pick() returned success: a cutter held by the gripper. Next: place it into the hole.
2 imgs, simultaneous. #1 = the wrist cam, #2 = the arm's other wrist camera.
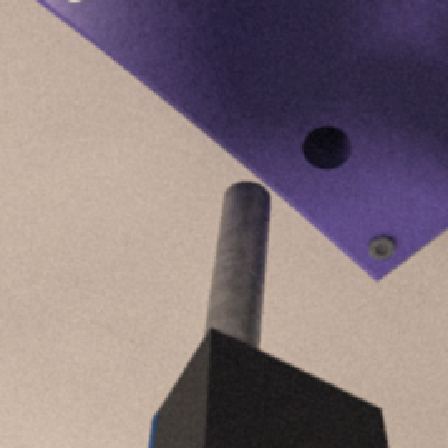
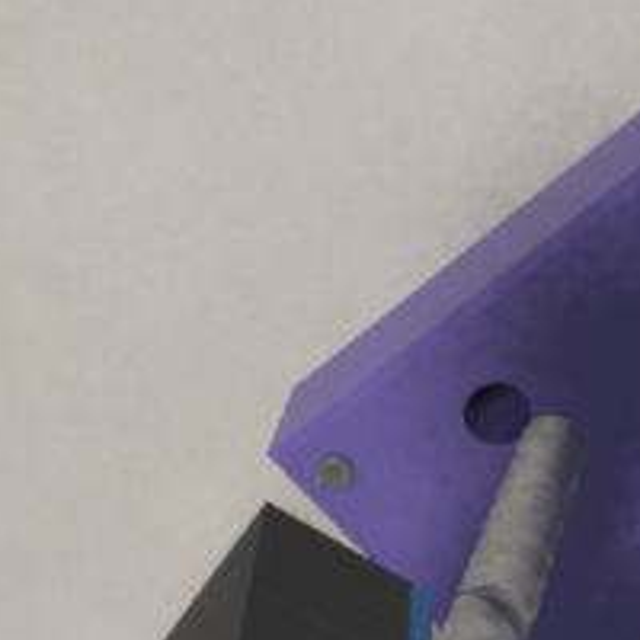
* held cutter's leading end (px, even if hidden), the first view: x=247, y=197
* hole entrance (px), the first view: x=327, y=148
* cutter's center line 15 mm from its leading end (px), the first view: x=238, y=281
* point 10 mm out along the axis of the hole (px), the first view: x=330, y=180
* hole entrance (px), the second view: x=497, y=414
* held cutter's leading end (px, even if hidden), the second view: x=553, y=444
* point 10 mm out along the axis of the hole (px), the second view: x=490, y=463
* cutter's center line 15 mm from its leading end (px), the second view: x=522, y=531
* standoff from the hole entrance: 24 mm
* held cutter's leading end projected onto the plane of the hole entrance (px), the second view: x=561, y=322
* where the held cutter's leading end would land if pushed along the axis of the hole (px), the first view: x=251, y=115
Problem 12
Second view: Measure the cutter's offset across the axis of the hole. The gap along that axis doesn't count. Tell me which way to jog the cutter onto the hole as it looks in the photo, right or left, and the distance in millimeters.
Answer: Left, 5 millimeters
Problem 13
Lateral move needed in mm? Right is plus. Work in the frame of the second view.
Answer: -5 mm
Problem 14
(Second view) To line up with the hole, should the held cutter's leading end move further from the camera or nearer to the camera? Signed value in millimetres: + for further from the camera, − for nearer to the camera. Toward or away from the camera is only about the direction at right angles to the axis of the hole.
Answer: 10
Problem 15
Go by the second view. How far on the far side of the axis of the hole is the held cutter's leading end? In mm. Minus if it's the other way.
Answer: -10
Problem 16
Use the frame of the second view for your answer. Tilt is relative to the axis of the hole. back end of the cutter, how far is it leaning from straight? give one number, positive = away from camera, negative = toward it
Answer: -3°
